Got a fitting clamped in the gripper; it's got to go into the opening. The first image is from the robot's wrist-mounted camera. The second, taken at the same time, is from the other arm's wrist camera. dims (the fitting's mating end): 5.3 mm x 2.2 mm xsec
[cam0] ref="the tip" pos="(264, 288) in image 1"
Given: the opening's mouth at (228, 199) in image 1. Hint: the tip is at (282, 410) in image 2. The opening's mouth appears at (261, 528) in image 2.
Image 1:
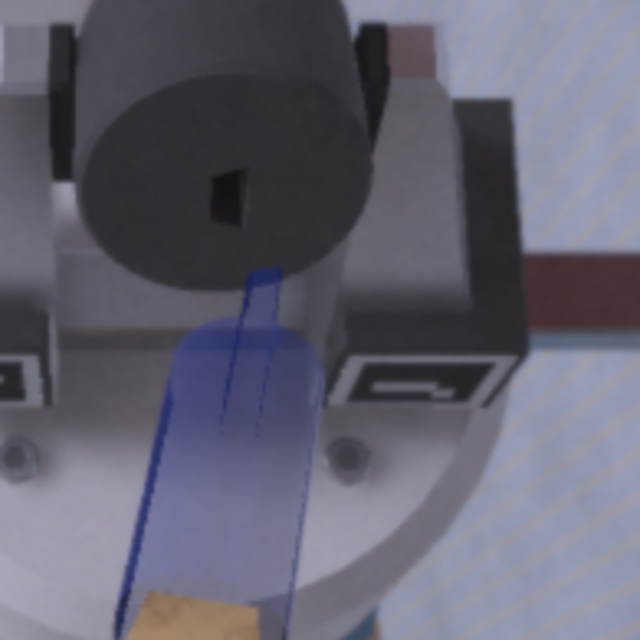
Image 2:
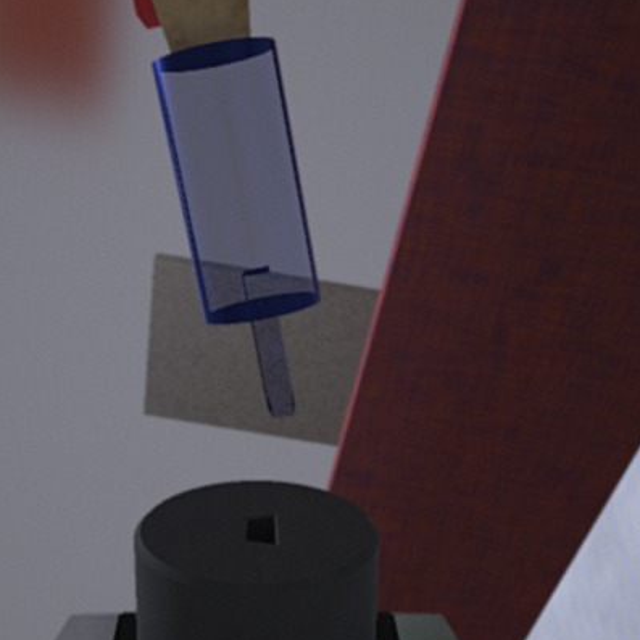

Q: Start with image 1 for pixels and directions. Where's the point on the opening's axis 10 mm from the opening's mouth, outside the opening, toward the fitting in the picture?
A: (235, 297)
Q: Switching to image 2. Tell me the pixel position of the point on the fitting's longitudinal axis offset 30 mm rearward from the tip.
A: (211, 39)
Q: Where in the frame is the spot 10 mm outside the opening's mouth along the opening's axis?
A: (261, 417)
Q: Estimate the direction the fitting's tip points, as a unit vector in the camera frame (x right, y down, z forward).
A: [0.19, 0.96, 0.20]
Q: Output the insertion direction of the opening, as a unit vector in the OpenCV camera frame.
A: [0.00, 0.98, 0.22]
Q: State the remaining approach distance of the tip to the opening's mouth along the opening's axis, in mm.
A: 10 mm
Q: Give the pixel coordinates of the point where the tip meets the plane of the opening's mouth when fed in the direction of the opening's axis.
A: (281, 523)
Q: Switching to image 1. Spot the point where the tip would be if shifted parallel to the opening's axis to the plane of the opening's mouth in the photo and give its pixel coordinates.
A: (254, 188)
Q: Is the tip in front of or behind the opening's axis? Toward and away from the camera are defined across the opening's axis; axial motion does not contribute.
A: In front
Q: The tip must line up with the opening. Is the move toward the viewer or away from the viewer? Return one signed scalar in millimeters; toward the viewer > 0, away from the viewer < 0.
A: -1
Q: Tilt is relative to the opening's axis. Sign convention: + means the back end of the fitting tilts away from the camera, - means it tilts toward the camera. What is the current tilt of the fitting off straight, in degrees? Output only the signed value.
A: -2.1
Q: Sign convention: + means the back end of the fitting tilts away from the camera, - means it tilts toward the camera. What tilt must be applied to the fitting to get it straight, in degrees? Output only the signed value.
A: +2.1
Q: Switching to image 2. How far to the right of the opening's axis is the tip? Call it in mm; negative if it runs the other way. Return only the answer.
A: 2
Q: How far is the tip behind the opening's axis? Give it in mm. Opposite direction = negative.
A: 1
